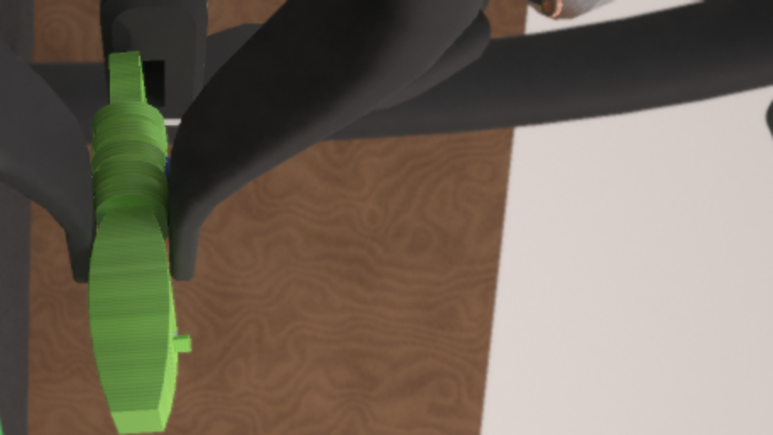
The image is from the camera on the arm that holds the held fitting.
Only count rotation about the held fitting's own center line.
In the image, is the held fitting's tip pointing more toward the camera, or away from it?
Away
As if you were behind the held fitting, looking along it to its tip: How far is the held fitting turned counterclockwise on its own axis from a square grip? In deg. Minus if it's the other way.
6
